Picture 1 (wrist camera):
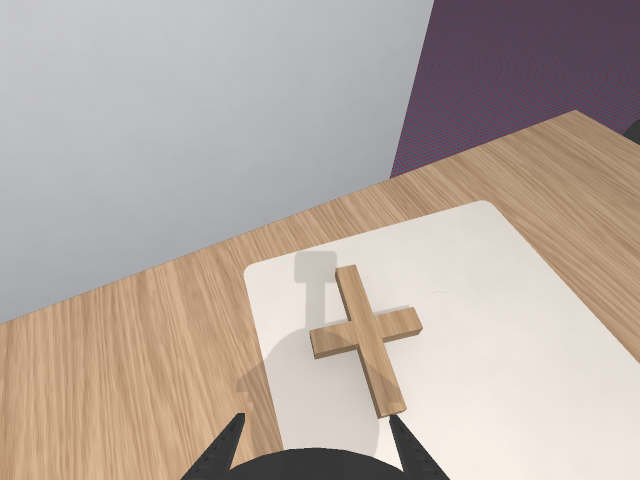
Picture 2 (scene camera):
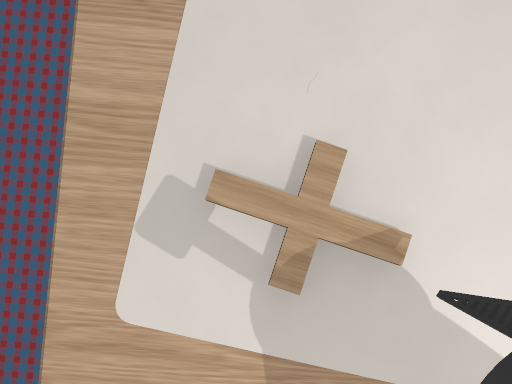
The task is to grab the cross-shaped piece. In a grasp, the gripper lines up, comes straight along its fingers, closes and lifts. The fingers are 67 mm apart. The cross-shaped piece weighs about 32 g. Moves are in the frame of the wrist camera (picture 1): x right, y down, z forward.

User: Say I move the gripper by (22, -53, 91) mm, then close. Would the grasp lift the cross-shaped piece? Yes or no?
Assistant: No

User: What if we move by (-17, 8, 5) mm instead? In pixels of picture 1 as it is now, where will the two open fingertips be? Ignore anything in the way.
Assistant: (212, 428) and (351, 429)

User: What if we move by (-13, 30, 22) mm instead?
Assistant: (231, 449) and (356, 450)

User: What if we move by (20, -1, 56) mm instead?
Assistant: (297, 365) and (401, 366)

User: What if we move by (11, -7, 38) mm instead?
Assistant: (279, 368) and (392, 369)

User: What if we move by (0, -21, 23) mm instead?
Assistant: (255, 354) and (379, 355)

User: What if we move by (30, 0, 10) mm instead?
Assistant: (311, 405) and (446, 406)
